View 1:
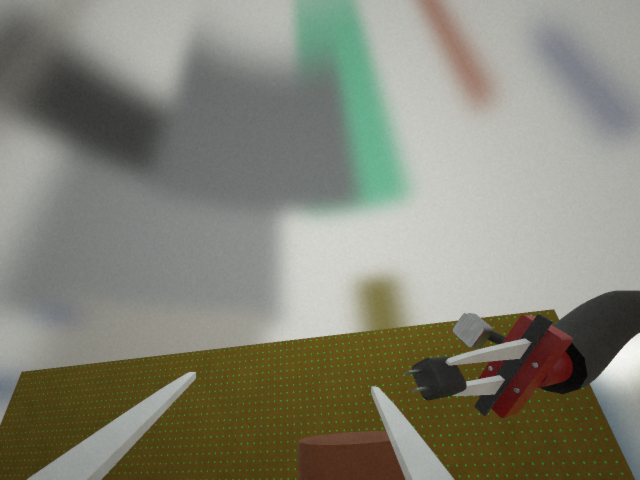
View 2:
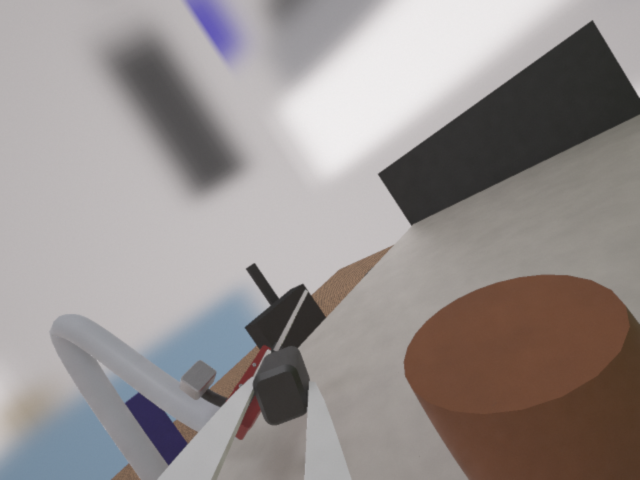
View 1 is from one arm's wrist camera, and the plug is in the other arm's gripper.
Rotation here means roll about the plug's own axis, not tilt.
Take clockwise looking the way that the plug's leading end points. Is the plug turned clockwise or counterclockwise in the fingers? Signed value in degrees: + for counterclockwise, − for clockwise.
25
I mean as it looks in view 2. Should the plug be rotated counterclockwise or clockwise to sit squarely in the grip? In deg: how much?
25 degrees clockwise
